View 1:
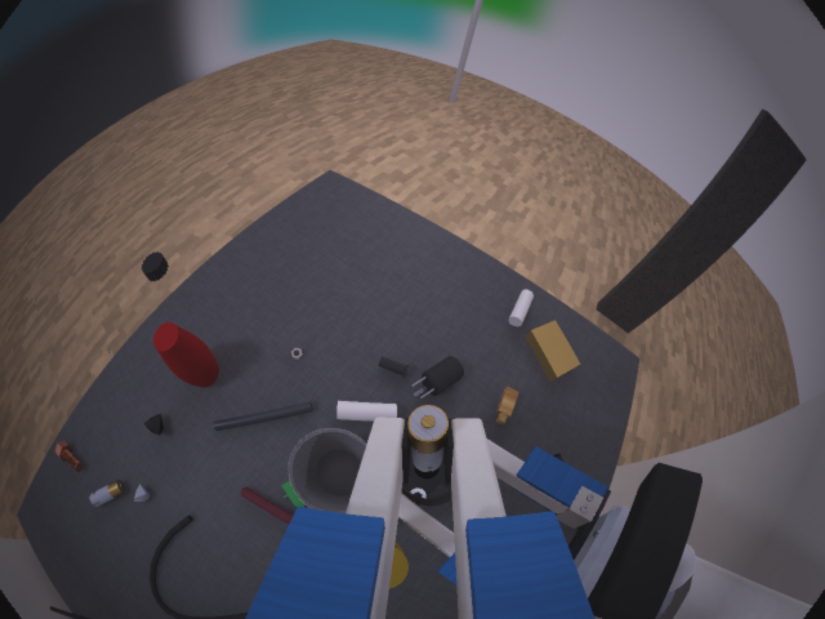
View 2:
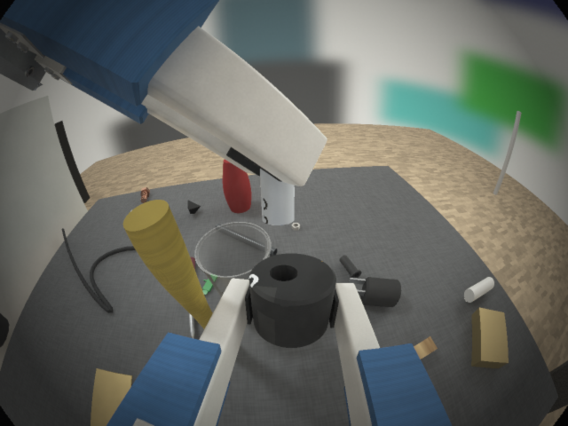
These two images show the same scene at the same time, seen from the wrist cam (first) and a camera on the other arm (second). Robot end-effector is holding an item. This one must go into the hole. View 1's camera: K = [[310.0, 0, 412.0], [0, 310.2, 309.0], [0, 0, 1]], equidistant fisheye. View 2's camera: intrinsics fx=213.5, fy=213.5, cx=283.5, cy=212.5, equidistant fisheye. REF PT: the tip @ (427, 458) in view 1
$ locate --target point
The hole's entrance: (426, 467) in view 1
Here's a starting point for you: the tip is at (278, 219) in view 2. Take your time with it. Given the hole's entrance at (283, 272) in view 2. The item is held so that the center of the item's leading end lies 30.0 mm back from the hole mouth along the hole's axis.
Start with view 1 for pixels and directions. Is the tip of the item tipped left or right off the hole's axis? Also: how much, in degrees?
0°
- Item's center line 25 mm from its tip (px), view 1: (427, 443)
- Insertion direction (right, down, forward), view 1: [0.04, 0.69, 0.72]
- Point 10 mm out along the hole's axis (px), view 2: (283, 256)
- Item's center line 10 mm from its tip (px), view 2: (277, 198)
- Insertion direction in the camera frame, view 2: [-0.01, 0.95, 0.33]
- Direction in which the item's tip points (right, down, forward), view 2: [0.01, 0.94, 0.34]
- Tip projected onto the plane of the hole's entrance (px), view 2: (278, 275)
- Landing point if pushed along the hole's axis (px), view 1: (427, 472)
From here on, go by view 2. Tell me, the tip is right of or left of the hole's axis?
Left
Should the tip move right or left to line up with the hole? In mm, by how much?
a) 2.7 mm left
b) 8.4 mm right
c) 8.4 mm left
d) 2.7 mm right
d
